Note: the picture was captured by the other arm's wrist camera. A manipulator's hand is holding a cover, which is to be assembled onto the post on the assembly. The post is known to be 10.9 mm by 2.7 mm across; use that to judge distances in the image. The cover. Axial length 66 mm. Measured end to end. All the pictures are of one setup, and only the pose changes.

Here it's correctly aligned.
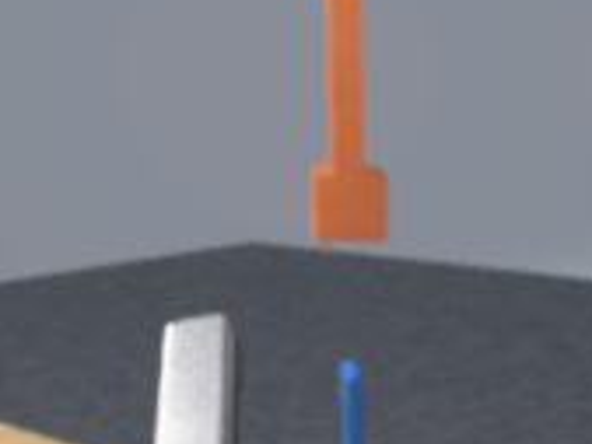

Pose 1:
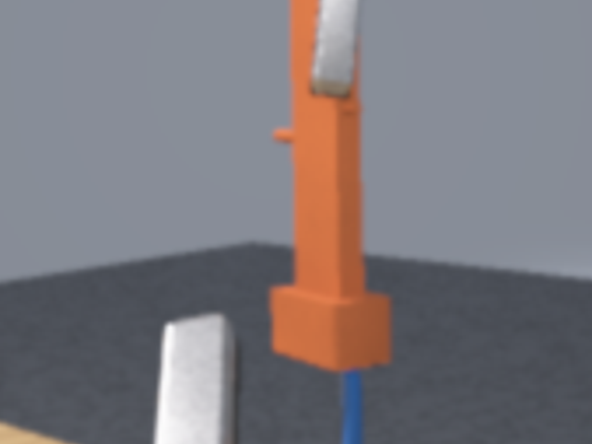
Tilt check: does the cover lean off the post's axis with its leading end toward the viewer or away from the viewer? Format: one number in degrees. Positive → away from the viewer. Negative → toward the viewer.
0
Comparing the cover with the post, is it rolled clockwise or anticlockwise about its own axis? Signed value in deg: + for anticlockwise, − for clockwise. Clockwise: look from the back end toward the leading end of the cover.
+31
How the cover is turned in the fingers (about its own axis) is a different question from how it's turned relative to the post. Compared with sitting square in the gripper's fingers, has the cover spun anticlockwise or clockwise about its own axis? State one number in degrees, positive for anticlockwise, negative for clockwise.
+30
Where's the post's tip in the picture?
(351, 367)
